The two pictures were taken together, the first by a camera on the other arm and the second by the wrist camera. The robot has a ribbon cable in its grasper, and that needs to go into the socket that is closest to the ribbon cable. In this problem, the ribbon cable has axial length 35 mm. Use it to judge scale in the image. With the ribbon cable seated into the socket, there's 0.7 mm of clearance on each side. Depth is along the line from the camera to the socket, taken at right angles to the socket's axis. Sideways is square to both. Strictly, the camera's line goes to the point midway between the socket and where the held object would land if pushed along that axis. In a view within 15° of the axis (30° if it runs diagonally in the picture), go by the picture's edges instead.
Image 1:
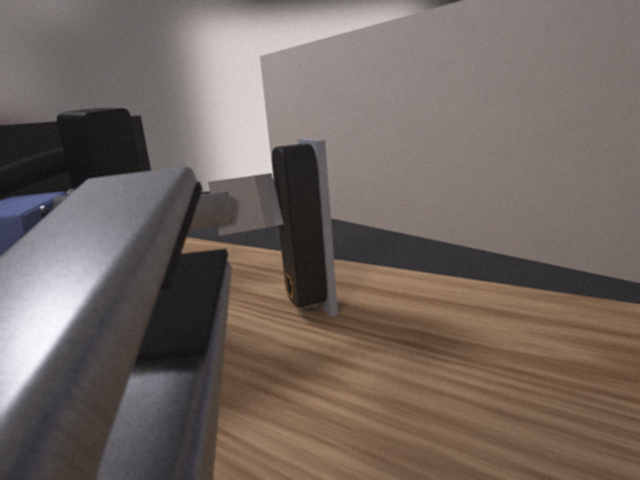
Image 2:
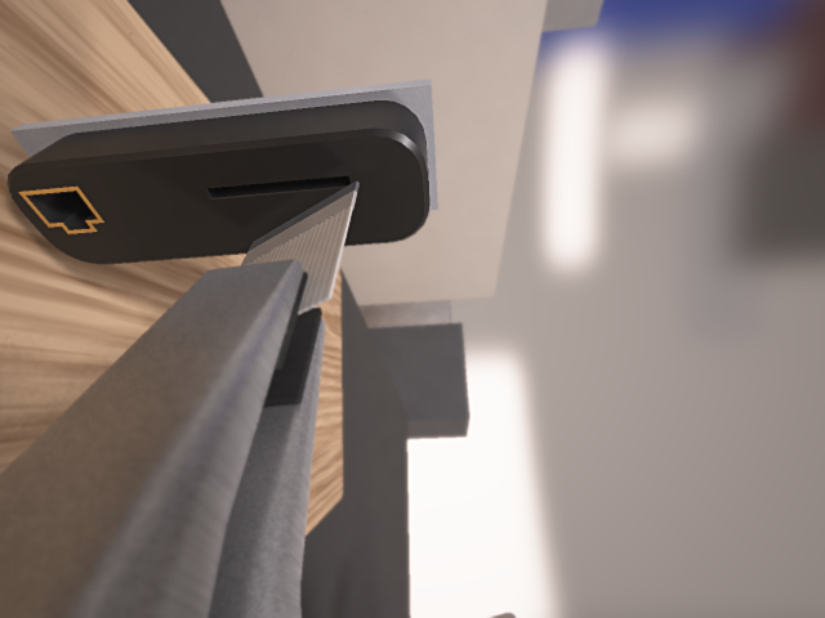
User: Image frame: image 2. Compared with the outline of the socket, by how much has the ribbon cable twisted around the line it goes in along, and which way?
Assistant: Anticlockwise, 25°.

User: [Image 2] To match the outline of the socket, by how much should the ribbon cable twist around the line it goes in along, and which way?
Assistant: Clockwise, 25°.

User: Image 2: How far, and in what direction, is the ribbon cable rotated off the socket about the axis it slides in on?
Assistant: 25 degrees counterclockwise

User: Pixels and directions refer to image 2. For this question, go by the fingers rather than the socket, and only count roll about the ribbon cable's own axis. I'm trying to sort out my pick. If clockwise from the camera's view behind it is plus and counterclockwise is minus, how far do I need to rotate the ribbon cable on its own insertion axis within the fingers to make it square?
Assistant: 23°

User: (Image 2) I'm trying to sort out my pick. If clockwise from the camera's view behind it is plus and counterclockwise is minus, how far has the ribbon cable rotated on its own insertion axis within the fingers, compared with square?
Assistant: -23°

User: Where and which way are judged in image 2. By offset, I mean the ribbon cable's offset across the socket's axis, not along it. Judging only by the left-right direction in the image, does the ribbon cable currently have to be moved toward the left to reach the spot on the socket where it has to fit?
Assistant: Yes

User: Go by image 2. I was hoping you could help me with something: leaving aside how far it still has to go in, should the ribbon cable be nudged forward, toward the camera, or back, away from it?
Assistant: forward
